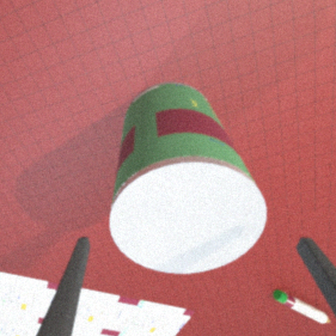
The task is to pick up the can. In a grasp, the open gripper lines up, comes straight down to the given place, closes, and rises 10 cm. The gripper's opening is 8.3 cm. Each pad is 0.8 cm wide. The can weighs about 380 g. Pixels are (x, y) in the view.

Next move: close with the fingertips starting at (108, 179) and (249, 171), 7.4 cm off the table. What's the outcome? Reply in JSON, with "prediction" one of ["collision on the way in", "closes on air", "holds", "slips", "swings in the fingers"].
{"prediction": "holds"}
